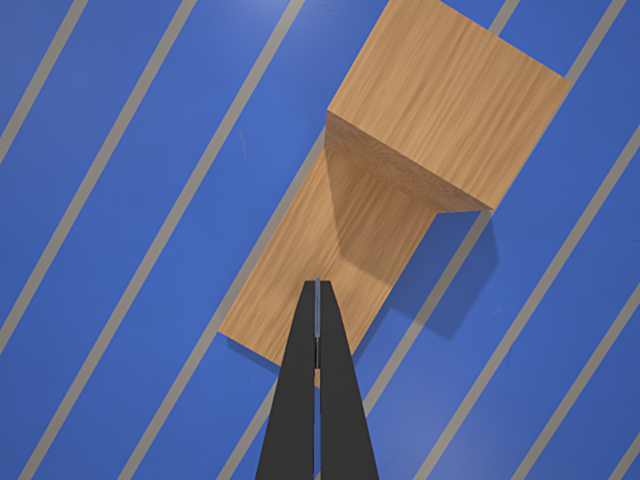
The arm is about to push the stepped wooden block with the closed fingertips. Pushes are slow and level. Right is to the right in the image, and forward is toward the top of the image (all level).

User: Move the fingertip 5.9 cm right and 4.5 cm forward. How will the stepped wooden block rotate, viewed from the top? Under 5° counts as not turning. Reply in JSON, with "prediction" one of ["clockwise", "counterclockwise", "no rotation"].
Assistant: {"prediction": "counterclockwise"}

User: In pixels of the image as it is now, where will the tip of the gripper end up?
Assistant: (462, 183)

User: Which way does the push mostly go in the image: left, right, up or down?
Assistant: right
